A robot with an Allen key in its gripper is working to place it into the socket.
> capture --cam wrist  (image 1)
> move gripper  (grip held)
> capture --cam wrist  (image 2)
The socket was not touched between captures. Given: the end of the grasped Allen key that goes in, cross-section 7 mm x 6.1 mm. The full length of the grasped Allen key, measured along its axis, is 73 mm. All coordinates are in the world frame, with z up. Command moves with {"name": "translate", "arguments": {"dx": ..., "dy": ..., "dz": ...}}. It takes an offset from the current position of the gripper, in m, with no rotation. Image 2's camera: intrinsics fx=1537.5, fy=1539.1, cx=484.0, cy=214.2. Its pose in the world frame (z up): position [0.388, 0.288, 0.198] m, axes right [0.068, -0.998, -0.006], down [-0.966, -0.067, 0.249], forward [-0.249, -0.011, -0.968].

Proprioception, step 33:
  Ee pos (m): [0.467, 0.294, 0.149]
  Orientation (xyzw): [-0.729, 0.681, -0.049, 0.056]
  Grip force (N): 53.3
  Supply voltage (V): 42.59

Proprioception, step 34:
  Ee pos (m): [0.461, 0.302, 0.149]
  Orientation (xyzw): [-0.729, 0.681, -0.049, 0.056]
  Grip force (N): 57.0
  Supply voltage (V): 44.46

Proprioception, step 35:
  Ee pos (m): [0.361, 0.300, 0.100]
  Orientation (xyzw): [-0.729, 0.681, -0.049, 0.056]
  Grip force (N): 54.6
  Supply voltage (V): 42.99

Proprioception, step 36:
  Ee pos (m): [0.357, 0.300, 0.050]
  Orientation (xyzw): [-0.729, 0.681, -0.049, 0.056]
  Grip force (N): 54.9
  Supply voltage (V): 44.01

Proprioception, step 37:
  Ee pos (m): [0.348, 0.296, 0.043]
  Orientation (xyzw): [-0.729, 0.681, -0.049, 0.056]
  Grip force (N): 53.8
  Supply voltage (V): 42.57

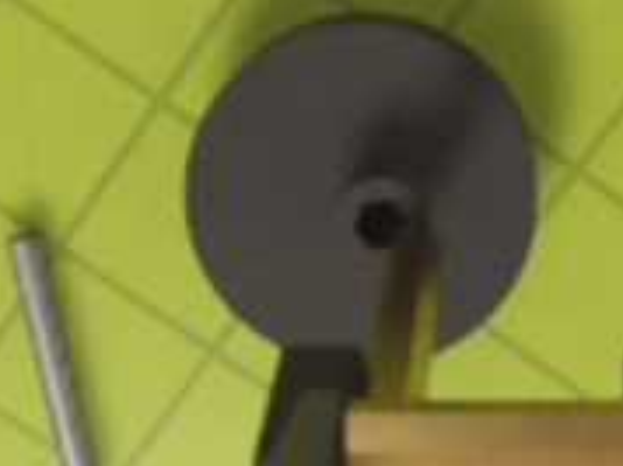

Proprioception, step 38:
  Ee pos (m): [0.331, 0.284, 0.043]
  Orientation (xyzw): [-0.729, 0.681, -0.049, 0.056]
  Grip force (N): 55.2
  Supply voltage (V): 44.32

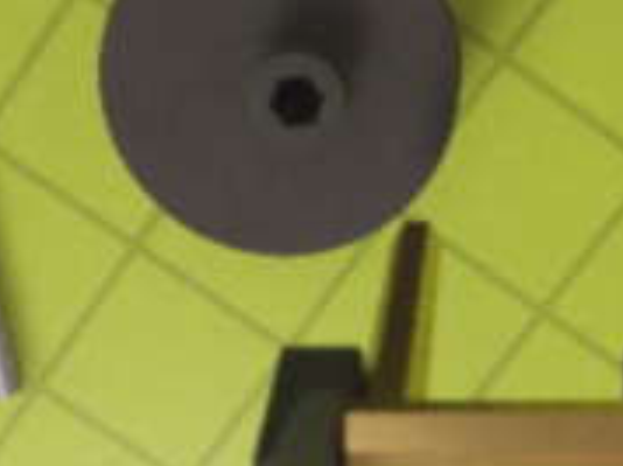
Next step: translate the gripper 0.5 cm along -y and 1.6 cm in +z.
{"name": "translate", "arguments": {"dx": 0.000, "dy": -0.005, "dz": 0.016}}
